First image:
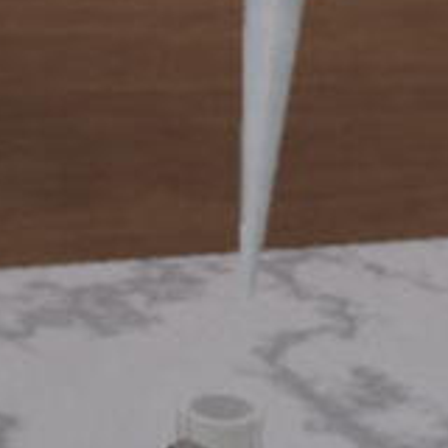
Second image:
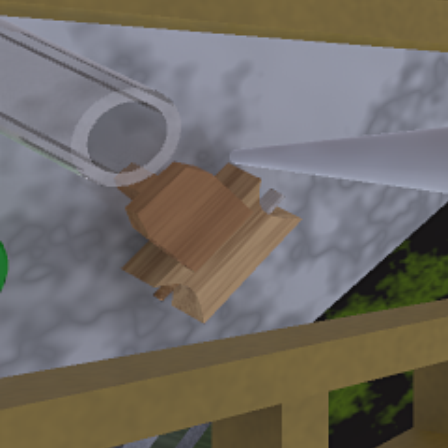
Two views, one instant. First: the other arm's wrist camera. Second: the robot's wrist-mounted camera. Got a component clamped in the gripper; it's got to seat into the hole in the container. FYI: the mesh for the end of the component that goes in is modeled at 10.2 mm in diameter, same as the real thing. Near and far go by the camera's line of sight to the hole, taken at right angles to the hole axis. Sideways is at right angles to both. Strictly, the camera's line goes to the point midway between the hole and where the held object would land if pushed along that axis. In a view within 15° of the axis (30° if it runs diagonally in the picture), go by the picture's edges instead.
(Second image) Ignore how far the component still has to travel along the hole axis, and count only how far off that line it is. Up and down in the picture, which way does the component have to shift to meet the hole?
Down

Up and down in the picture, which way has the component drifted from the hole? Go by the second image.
Up

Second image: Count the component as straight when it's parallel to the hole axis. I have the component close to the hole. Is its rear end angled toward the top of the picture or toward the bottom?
Top

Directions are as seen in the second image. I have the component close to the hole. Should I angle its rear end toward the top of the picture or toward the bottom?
Bottom

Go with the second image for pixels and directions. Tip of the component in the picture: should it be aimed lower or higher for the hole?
higher

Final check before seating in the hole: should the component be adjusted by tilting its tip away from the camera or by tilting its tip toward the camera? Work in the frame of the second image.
It should be adjusted by tilting its tip 11.9° toward the camera.
